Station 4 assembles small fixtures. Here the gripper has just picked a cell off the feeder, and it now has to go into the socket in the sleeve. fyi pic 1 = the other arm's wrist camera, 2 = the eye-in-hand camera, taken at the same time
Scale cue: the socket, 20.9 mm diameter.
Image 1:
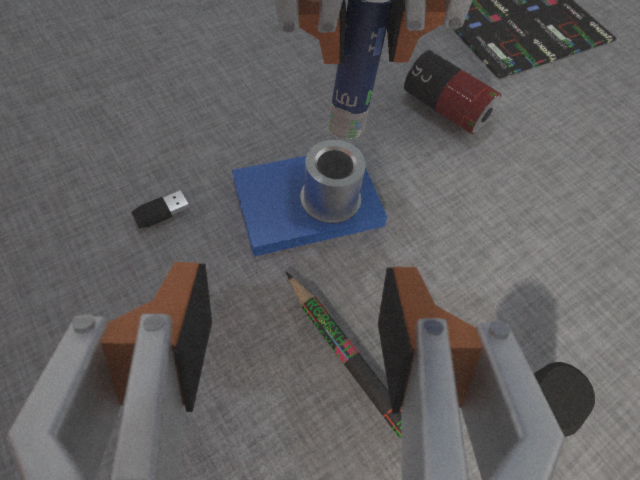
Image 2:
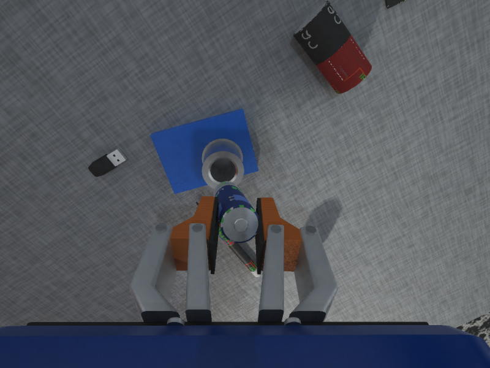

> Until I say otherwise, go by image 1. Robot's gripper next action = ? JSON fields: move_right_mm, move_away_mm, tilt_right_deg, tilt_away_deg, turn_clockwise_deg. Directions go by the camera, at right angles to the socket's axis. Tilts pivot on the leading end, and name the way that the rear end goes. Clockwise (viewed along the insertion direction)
{"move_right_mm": -2.8, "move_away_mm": 4.4, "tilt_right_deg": -2, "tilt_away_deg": -13, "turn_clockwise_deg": 0}
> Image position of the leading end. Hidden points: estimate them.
[345, 128]
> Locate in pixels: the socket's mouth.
[335, 162]
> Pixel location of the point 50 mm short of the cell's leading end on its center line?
[364, 30]
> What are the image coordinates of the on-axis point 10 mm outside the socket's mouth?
[337, 150]
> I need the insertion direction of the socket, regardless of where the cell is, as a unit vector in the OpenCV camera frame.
[-0.06, 0.51, 0.86]
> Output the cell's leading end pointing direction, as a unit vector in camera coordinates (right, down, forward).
[-0.13, 0.69, 0.72]
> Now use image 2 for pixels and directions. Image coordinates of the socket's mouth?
[223, 171]
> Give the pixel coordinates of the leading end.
[226, 193]
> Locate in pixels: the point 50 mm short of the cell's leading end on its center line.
[236, 215]
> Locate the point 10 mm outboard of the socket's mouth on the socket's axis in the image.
[223, 176]
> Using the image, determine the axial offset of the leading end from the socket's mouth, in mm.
32.2 mm
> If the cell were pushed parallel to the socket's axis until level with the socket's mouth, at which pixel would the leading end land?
[225, 176]
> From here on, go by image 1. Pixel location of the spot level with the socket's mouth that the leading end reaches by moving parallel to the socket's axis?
[339, 169]
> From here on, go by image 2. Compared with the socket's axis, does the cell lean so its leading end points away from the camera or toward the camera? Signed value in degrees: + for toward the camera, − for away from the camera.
-12.8
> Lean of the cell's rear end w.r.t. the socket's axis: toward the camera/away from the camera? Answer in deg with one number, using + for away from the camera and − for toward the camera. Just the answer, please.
-12.8
